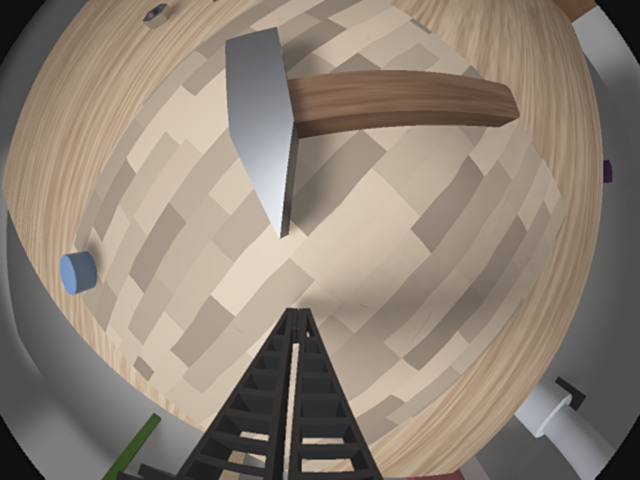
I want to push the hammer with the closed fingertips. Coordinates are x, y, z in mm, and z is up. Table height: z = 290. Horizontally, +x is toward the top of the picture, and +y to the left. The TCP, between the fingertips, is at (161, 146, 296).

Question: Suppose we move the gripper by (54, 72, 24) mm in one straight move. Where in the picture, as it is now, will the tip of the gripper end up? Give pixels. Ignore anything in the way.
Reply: (153, 221)

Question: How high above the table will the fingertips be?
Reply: 30 mm

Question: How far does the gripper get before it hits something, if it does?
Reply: All the way

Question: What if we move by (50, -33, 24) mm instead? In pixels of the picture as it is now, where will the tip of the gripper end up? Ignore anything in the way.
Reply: (369, 228)

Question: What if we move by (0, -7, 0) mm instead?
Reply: (312, 316)
